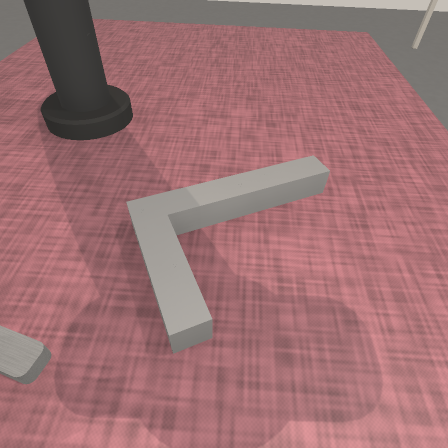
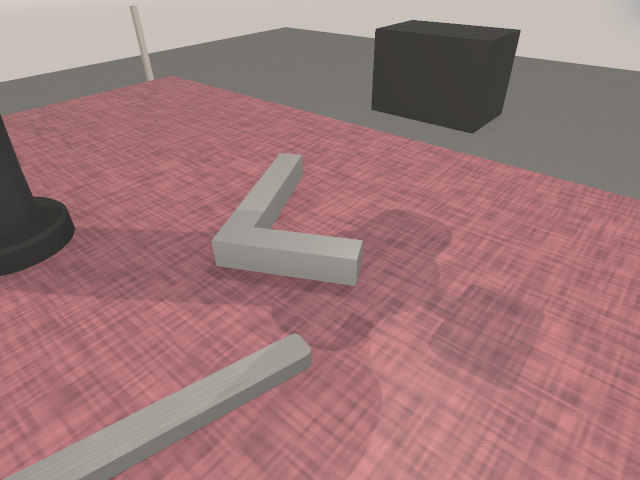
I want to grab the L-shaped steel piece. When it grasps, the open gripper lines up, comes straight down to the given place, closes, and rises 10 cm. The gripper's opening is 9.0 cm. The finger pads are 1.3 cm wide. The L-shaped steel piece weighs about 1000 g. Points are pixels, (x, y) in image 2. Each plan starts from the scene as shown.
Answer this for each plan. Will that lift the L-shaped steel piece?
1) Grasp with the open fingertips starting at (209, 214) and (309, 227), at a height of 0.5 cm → Yes
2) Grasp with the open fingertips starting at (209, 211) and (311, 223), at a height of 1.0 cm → Yes
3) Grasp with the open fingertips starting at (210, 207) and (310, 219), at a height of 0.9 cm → Yes
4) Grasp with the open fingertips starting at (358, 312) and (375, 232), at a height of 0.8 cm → No
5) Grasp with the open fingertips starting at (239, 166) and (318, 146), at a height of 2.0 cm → No
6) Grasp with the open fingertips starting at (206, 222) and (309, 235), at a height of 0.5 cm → Yes
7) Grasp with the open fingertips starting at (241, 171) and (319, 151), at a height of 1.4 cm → No
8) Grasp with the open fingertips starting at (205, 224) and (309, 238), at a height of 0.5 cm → Yes
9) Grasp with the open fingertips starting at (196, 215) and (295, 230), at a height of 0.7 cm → Yes
